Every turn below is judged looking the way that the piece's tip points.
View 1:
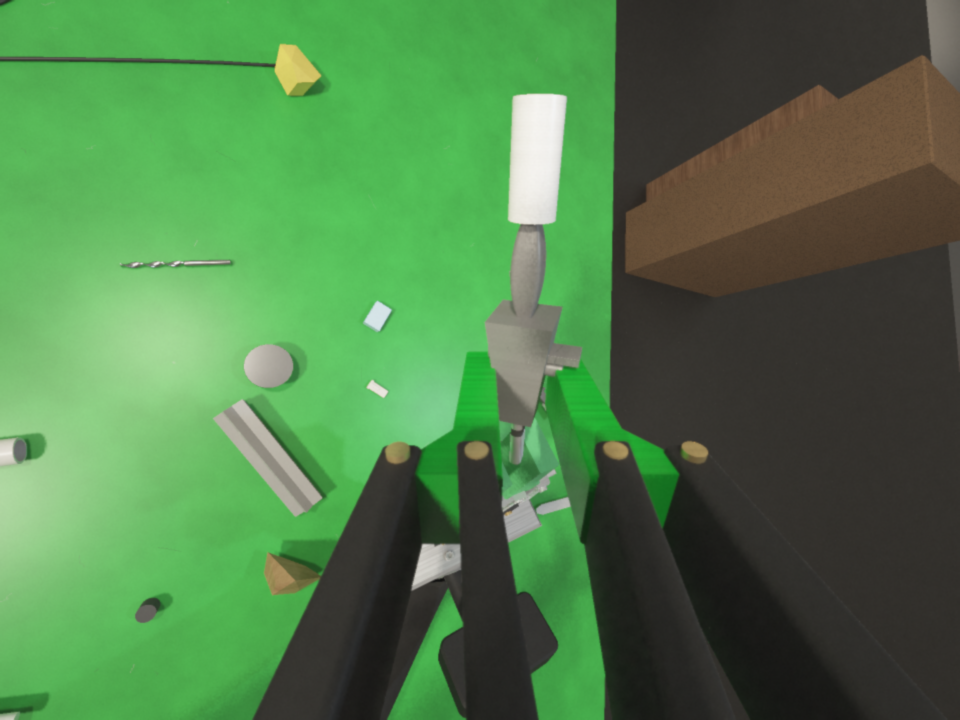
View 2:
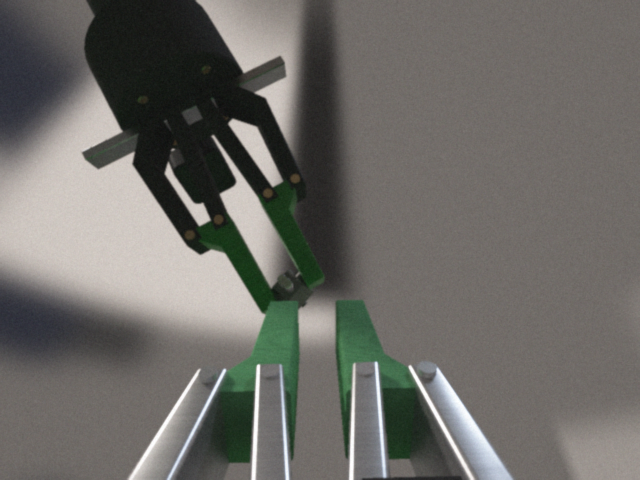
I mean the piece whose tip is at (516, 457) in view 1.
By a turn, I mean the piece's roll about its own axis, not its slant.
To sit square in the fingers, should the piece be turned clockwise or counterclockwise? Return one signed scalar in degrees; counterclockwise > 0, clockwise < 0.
+18
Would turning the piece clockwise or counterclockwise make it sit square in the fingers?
Counterclockwise
